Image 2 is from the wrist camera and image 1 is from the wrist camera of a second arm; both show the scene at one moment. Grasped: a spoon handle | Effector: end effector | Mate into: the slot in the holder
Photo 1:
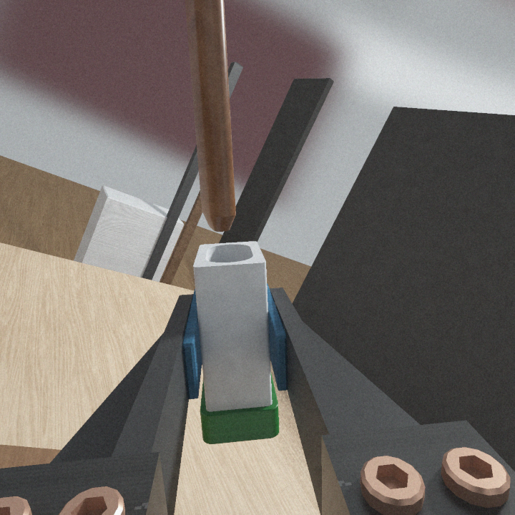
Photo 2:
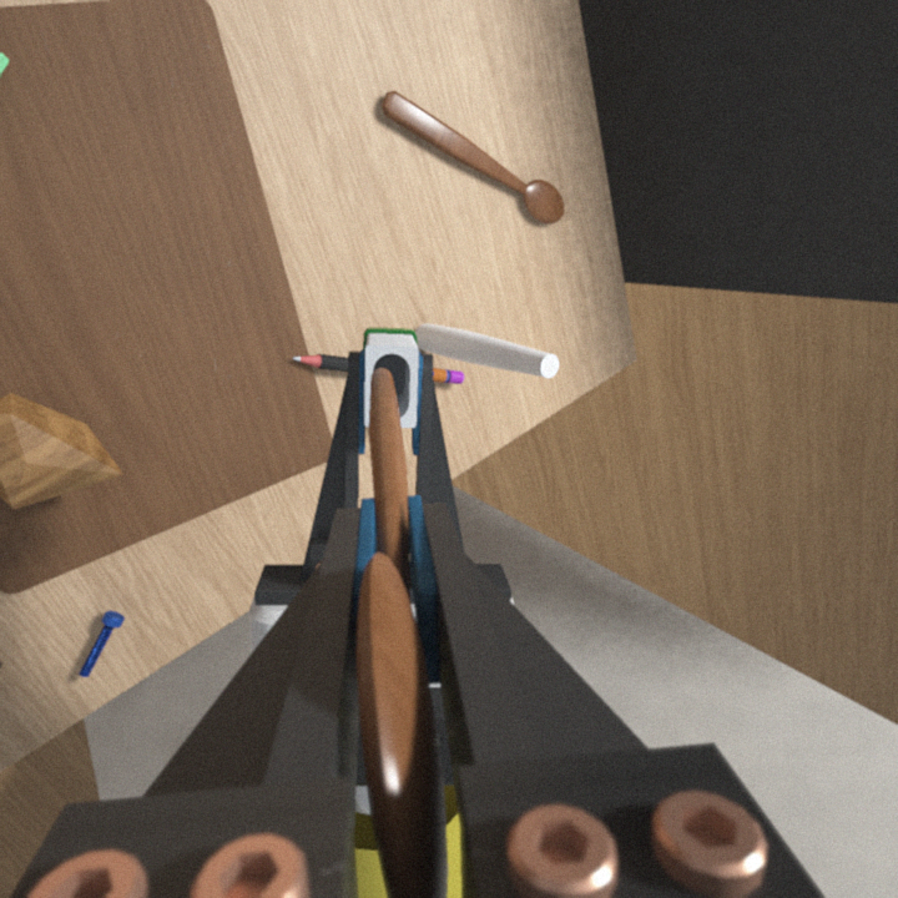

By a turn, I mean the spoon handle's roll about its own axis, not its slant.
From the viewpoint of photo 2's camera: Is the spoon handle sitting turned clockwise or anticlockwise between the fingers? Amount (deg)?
9.4 deg anticlockwise
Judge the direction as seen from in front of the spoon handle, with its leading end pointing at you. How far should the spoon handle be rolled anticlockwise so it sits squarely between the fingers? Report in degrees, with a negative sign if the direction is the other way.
9.4
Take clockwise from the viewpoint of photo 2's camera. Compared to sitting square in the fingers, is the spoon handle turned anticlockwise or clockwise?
Anticlockwise
